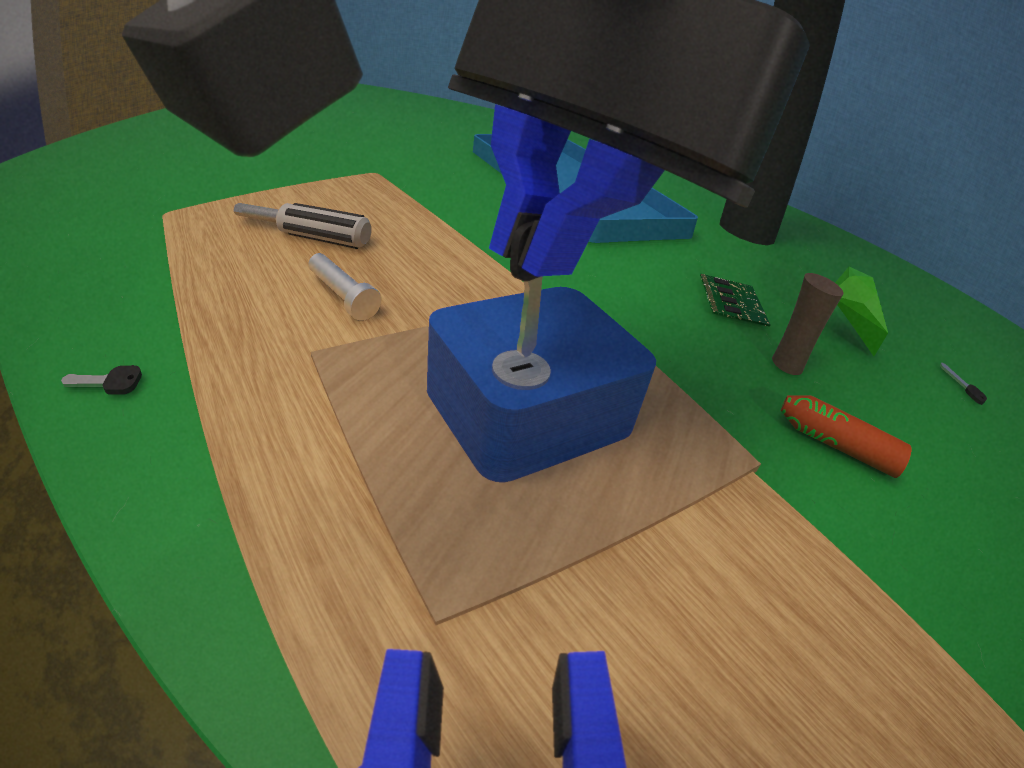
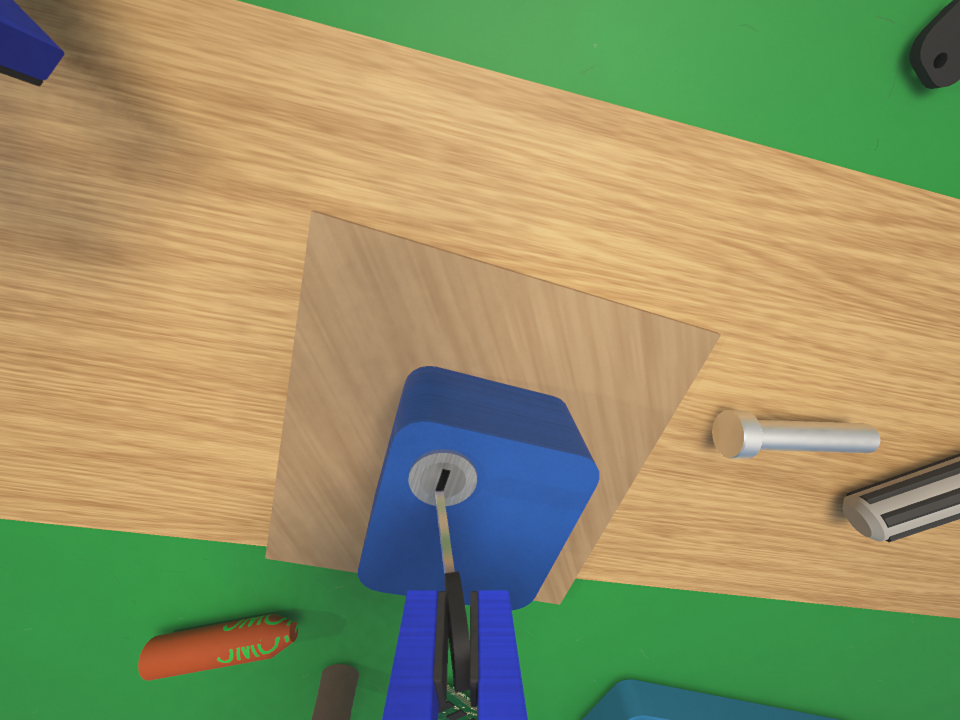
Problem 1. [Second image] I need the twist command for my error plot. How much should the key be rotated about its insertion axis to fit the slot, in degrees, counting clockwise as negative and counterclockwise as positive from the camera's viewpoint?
-17°
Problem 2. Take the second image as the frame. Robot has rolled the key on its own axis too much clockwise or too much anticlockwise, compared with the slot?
anticlockwise
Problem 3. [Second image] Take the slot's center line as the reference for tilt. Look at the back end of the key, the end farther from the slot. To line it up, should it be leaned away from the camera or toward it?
Toward it
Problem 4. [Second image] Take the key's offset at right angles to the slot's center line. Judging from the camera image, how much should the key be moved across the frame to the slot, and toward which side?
1.1 mm toward the right
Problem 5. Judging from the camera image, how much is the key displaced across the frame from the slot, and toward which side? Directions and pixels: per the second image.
1.1 mm toward the left
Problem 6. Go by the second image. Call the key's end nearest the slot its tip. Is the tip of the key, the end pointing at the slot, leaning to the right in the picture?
No
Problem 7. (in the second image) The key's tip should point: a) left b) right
b
